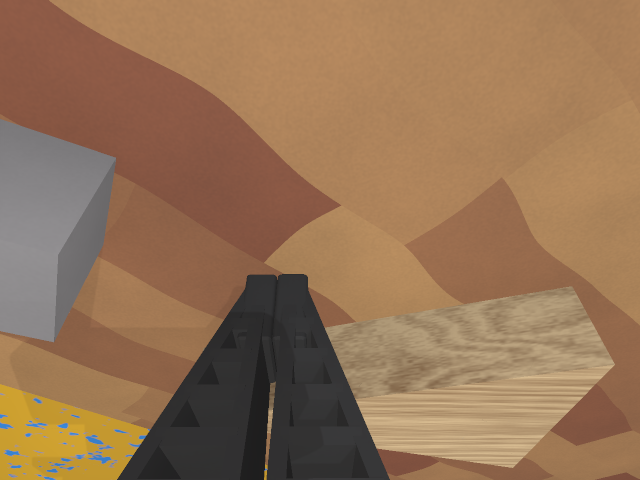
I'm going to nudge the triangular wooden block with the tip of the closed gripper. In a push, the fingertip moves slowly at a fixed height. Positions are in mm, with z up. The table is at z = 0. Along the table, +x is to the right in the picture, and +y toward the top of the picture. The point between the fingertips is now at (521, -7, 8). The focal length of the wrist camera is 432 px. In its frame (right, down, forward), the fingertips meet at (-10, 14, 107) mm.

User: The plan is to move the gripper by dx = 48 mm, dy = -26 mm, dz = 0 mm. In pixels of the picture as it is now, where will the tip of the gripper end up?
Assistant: (451, 353)

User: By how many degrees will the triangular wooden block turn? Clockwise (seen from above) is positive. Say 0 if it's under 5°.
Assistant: 16

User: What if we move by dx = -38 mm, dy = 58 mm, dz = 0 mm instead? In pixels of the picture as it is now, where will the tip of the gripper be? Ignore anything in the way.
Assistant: (9, 64)

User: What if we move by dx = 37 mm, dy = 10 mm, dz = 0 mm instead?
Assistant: (437, 271)
